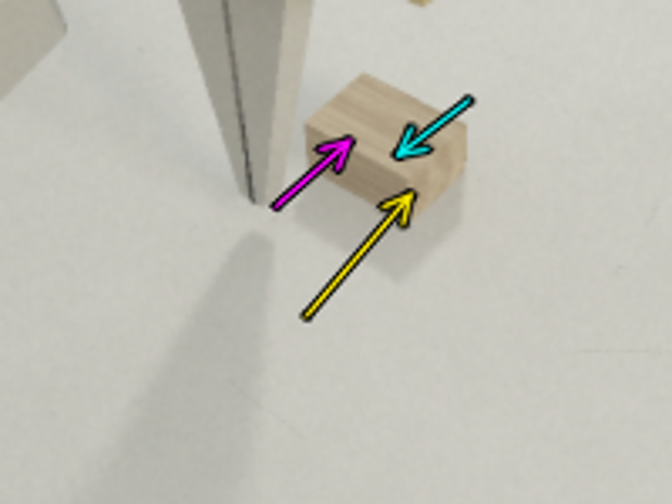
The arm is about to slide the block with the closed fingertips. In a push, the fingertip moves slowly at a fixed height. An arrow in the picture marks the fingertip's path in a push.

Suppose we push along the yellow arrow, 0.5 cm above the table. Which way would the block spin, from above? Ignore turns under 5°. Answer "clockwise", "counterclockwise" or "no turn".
counterclockwise
